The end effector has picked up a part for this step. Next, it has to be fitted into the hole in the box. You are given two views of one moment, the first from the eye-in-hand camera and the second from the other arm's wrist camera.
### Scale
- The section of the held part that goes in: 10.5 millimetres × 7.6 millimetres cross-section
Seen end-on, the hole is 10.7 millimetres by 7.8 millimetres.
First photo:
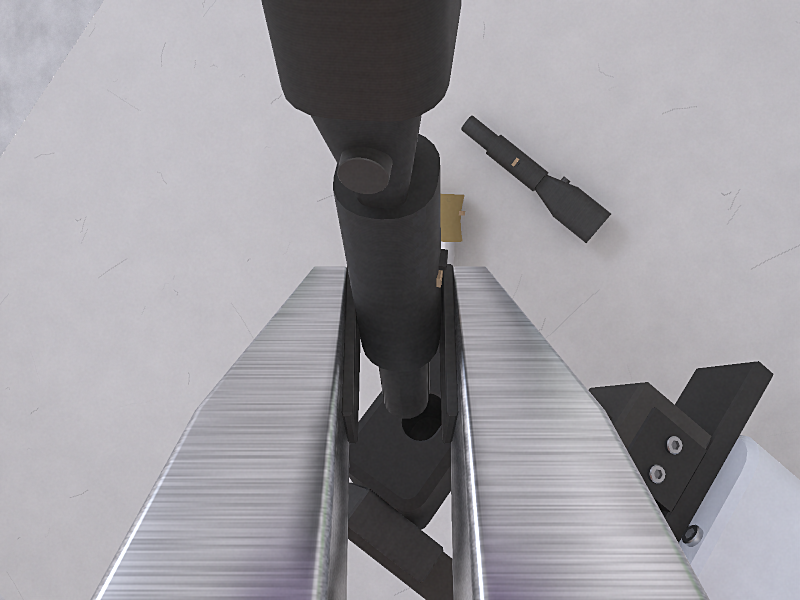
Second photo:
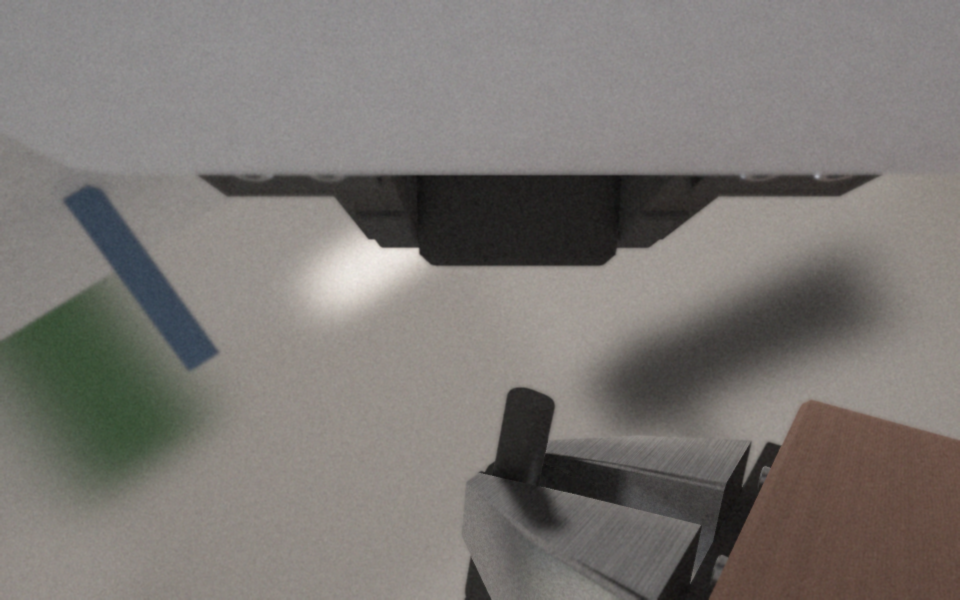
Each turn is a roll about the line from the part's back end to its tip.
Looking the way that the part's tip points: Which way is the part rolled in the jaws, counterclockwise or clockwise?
clockwise
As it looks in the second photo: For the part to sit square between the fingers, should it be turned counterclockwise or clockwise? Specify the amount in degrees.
clockwise, 8 deg
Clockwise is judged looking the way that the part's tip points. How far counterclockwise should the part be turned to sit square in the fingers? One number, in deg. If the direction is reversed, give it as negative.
8
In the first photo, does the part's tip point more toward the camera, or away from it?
away
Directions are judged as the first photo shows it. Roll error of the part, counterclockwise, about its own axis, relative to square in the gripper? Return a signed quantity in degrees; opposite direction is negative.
-8
